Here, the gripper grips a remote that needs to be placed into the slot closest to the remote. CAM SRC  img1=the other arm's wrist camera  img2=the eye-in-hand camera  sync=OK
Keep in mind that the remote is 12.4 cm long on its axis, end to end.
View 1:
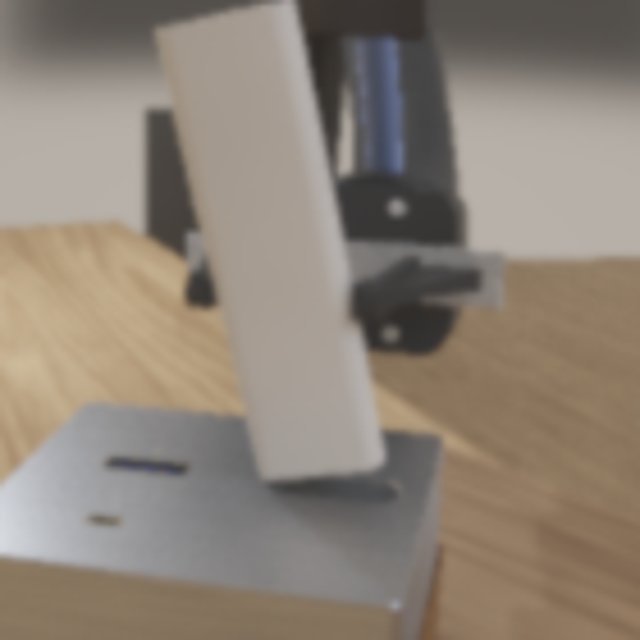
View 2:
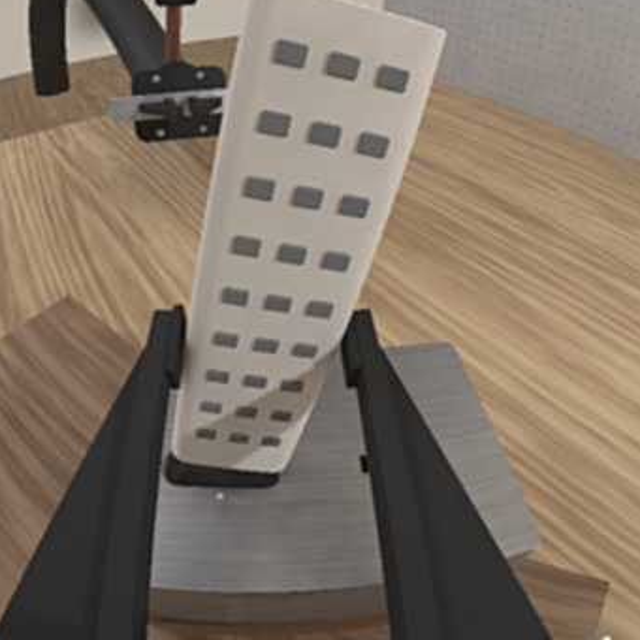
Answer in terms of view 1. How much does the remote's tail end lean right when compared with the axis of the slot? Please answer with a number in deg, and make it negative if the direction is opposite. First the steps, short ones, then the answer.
Tip at (321, 465)
50 mm back along its center line: (284, 293)
If it were straight, that would be at (323, 292)
The difference has a component of 39.1 px left
At about 3.87 px/mm, that's 39.1 / 3.87 = 10.1 mm
Its tail end leans asin(10.1 / 50) = 12° that way, so its tip points right
=> -12

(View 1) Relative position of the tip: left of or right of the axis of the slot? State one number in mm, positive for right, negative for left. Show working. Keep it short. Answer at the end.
Tip at (321, 465), slot at (333, 485)
Gap along the axis ≈ 7.0 mm
Pushed straight in, it lands at (321, 488)
Its miss has a component of 12.0 px left
Scale that way ≈ 3.57 px/mm
Offset = 12.0 / 3.57 = 3.4 mm
=> -3.4

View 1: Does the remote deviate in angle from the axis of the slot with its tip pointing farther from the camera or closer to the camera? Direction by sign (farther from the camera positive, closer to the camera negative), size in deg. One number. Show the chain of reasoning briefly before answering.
If it were straight, the remote would be seen about 63° from end-on
It's seen about 66° from end-on
Its tail end leans 66 - 63 = 3° farther from the camera, so its tip points closer to the camera
=> -3
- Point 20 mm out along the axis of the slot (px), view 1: (334, 420)
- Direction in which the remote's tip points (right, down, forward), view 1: [0.20, 0.90, 0.40]
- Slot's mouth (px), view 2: (221, 469)
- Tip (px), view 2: (230, 452)
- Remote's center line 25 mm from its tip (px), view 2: (244, 403)
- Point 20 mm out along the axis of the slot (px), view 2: (216, 433)
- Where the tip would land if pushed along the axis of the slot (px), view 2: (231, 463)
